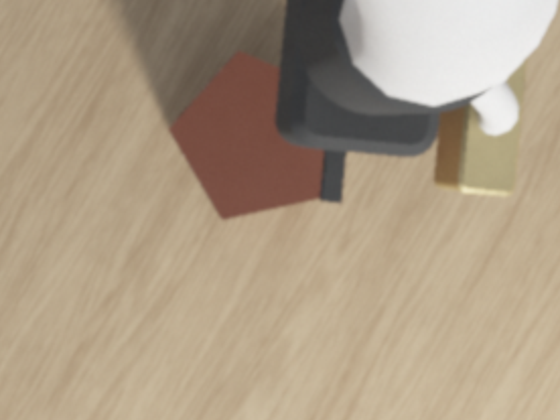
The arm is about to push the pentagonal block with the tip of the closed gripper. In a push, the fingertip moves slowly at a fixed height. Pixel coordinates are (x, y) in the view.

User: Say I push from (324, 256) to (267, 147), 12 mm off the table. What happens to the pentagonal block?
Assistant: It slides, and turns counterclockwise by about 10° (seen from above).
